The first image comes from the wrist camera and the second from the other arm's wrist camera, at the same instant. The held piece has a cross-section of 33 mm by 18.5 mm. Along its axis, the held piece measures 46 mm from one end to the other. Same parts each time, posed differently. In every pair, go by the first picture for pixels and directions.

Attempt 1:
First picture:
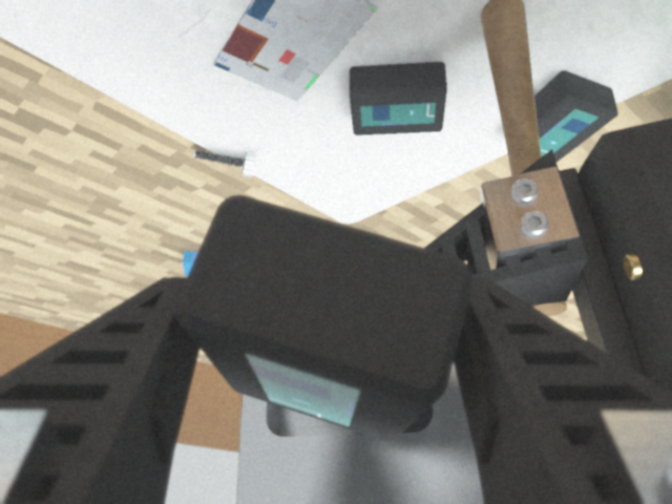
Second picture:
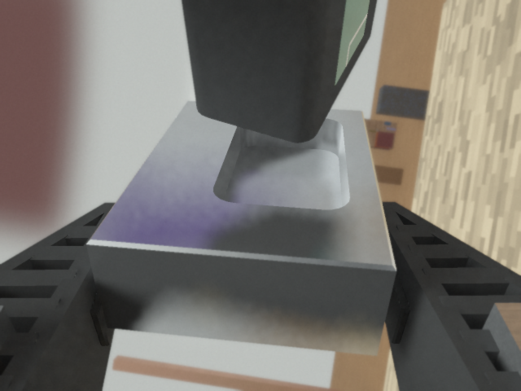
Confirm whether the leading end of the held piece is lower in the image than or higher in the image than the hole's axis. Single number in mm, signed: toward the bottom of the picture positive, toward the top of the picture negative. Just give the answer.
0.0
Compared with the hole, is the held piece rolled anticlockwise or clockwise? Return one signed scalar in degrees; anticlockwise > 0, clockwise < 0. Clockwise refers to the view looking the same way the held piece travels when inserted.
-18
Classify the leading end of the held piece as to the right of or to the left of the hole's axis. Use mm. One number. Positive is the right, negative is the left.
0.0
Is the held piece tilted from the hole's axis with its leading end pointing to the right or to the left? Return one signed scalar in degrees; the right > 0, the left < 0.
-18

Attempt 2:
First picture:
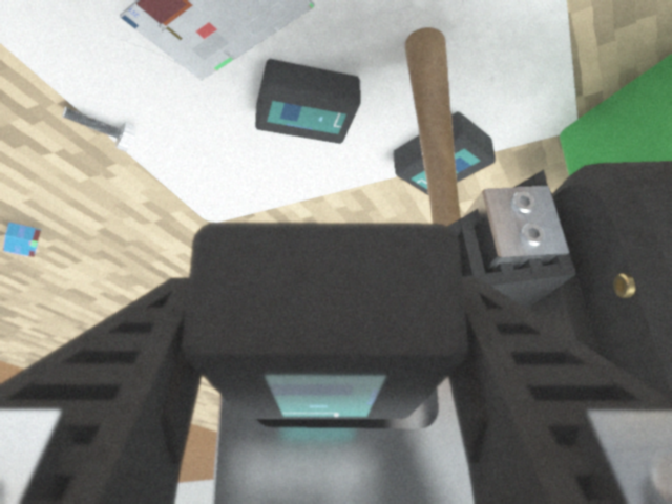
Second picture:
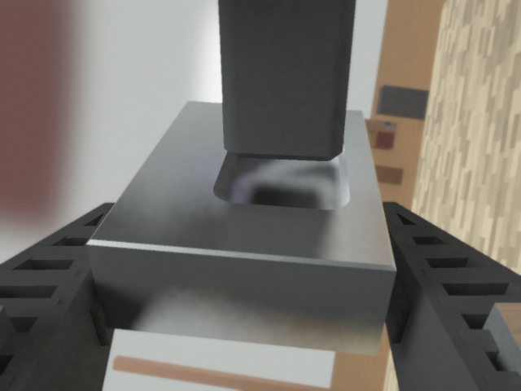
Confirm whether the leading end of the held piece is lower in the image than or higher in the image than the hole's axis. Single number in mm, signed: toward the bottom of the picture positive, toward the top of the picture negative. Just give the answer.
0.2
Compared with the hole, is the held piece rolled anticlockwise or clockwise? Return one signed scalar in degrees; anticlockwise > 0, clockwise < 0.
0
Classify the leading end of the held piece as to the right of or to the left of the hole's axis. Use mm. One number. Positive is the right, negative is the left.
-4.2
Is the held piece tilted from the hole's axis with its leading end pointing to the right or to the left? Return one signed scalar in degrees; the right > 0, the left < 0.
3

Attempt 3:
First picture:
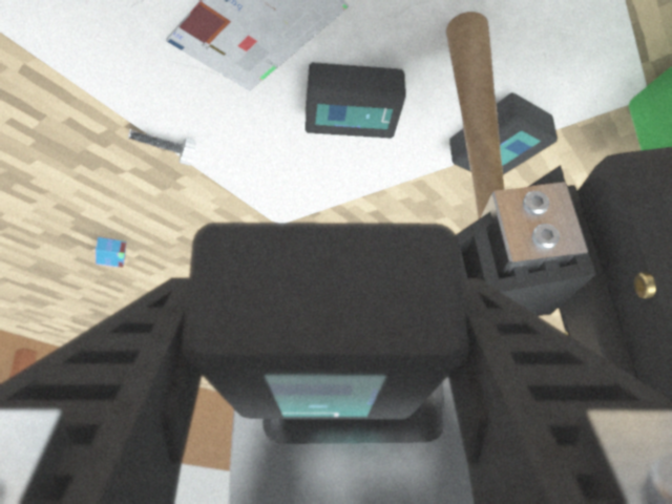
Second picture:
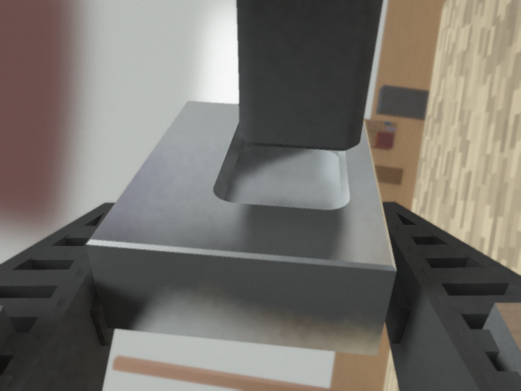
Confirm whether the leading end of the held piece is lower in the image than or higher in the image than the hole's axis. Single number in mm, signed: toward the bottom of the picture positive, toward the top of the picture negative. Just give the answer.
-2.2
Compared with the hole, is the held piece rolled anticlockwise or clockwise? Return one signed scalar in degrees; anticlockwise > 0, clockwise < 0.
0
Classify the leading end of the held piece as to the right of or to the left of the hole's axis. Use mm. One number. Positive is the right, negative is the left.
-4.5
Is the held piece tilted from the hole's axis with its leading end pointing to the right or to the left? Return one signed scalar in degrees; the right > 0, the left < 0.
-7

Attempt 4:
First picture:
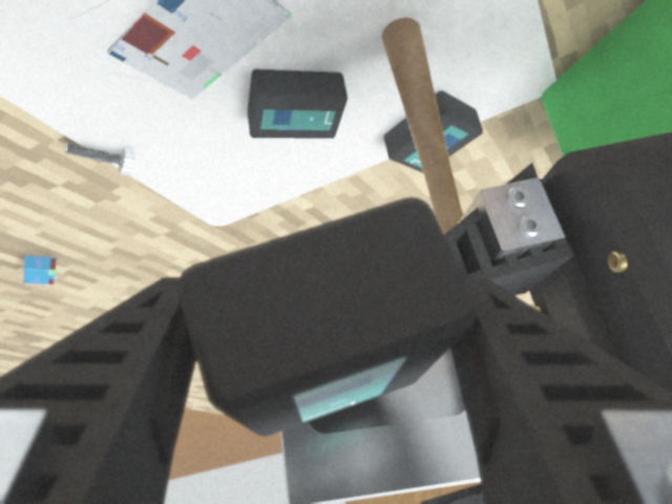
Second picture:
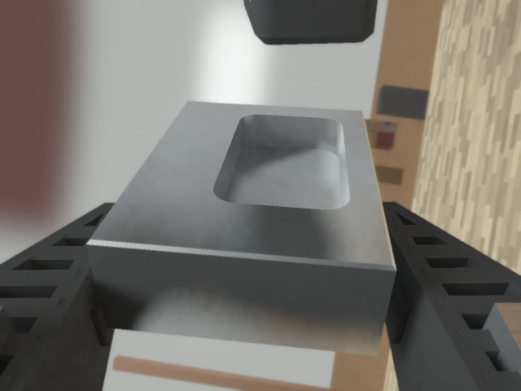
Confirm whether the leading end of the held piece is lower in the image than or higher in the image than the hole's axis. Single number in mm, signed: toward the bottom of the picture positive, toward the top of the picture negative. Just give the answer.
1.2
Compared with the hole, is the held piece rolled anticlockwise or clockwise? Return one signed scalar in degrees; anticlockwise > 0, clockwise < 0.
11
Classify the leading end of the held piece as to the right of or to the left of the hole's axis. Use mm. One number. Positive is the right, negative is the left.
-13.0
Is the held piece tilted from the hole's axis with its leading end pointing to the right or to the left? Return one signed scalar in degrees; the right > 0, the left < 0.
0
